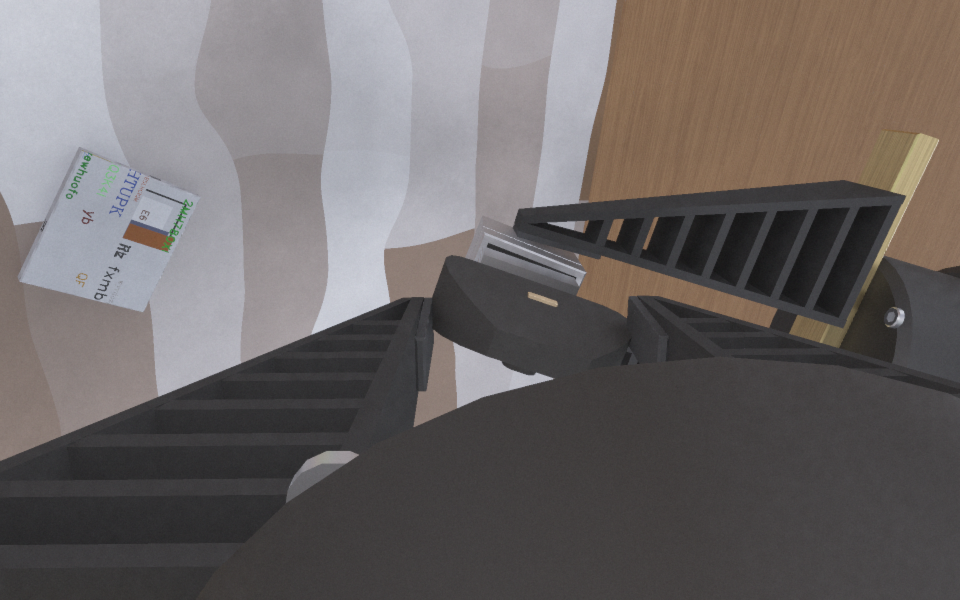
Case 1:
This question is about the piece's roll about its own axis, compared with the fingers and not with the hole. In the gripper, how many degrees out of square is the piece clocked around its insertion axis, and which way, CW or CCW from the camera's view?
20° CW
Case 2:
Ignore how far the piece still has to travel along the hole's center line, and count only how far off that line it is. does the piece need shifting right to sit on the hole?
yes
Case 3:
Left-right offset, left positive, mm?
0.7 mm
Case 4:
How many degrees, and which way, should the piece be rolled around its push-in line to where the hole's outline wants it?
2° clockwise.
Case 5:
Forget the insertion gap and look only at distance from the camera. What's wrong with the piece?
Too close to the camera.
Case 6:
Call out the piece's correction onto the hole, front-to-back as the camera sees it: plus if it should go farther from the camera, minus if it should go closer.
+1.6 mm
